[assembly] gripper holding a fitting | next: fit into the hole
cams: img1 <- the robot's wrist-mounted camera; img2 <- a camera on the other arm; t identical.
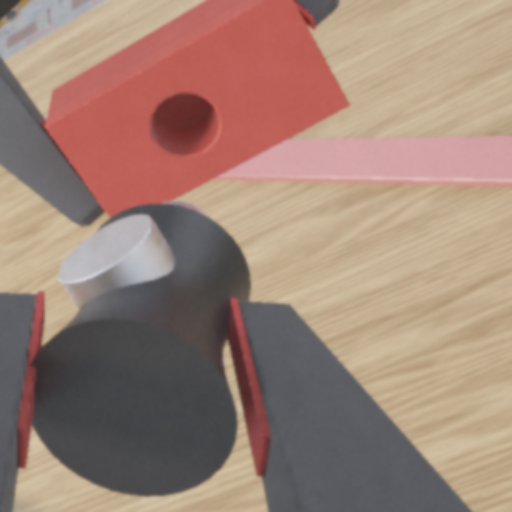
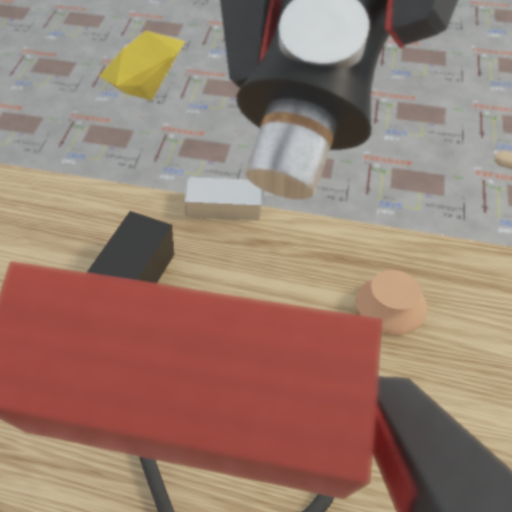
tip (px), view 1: (178, 234)
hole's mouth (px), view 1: (185, 125)
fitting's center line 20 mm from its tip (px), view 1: (152, 326)
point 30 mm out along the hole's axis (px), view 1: (207, 227)
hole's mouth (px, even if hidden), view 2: (212, 322)
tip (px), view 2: (279, 184)
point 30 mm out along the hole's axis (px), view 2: (249, 117)
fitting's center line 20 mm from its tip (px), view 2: (320, 61)
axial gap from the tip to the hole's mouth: 21.9 mm
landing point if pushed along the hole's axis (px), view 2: (255, 337)
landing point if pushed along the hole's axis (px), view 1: (167, 160)
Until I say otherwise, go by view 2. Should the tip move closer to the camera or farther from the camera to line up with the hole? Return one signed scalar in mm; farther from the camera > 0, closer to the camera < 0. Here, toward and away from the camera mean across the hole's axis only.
-3.2
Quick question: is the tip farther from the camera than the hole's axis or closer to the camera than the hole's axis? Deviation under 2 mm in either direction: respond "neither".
farther
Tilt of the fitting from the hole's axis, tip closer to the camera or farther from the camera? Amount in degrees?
8.7° farther
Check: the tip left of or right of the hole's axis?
right
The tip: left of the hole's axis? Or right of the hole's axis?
right
